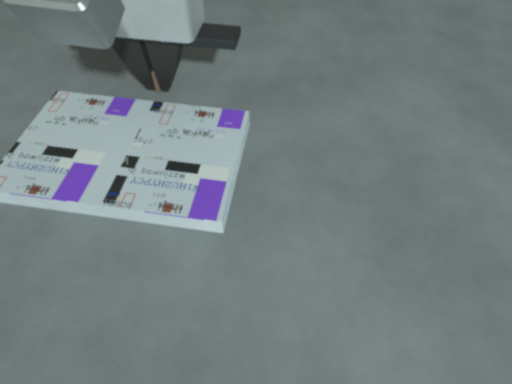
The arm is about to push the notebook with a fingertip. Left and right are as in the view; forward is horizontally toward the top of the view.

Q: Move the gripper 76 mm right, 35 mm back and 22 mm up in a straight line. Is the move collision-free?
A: Yes
